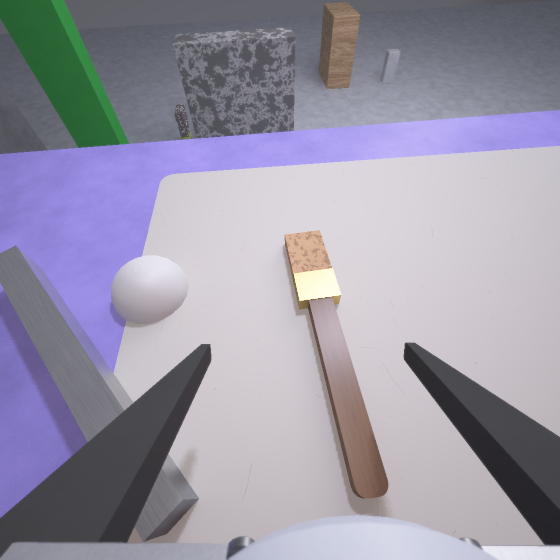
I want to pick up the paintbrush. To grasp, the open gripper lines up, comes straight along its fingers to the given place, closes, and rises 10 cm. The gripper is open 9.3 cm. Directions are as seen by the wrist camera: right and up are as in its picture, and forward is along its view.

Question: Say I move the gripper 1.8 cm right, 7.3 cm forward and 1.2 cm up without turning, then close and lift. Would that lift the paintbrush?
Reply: Yes.

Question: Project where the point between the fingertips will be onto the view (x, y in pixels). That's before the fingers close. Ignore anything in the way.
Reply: (322, 310)

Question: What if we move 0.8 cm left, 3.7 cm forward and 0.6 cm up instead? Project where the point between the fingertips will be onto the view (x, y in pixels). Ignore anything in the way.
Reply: (287, 326)

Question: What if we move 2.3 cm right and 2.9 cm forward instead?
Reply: (342, 338)
